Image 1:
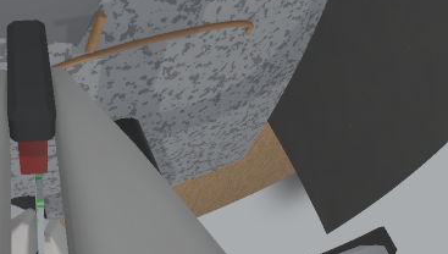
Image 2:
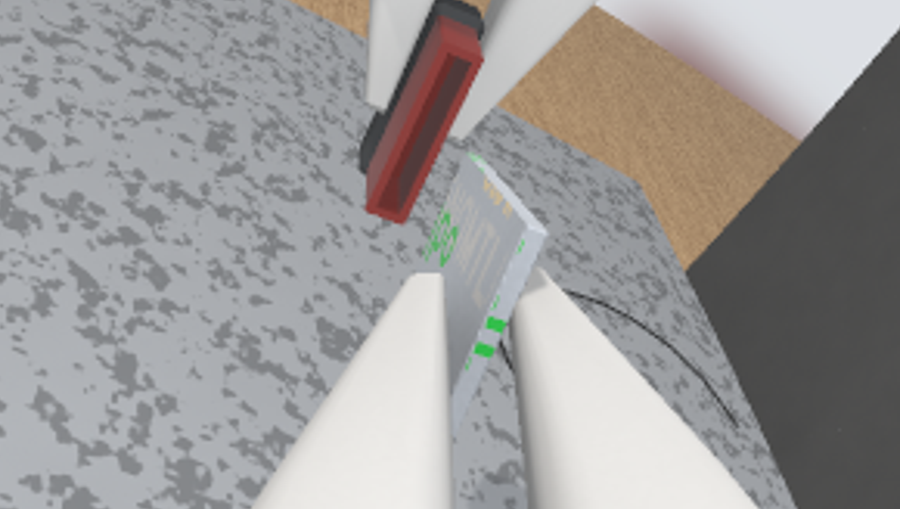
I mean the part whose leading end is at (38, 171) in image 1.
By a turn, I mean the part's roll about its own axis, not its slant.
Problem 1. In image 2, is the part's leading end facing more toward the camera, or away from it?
away
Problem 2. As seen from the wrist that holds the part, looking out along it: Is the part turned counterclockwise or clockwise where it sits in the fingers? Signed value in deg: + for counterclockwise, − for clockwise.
-27
